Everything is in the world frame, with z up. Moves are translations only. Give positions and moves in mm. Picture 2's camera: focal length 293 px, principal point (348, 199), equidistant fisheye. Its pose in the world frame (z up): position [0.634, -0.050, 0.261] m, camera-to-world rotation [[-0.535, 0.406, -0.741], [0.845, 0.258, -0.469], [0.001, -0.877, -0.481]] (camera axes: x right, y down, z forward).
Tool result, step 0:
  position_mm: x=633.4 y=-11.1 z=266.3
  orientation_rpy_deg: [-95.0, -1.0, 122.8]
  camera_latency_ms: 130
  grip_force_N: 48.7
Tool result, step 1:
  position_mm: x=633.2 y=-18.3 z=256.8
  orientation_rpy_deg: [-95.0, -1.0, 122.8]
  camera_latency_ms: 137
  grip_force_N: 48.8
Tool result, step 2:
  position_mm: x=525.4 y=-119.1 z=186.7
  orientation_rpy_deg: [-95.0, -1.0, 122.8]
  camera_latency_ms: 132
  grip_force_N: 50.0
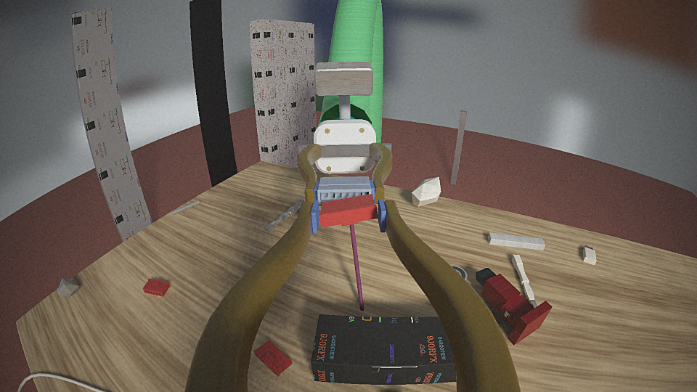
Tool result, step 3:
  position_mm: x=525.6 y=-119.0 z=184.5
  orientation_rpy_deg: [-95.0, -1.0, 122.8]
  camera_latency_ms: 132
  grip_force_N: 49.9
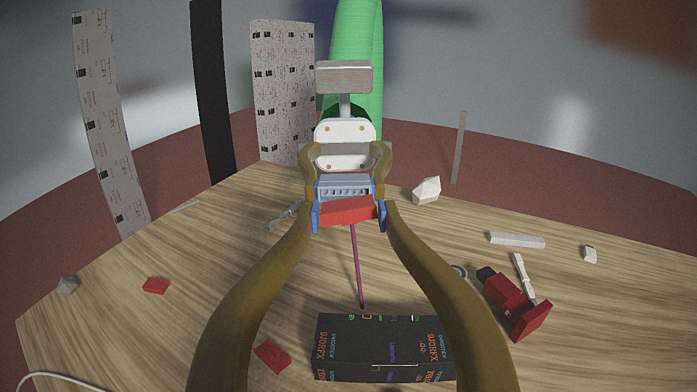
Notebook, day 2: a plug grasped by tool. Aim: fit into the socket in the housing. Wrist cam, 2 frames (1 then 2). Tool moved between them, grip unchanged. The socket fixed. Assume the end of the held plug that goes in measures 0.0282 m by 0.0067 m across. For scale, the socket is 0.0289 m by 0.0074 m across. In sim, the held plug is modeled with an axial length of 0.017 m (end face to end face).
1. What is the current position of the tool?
x=525.6 y=-119.0 z=184.5
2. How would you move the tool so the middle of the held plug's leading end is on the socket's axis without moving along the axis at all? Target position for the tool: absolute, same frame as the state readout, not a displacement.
x=526.7 y=-120.8 z=185.0
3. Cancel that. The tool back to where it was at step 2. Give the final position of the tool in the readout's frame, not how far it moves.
x=525.4 y=-119.1 z=186.7
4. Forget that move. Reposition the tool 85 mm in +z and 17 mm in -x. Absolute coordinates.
x=508.6 y=-119.0 z=269.5
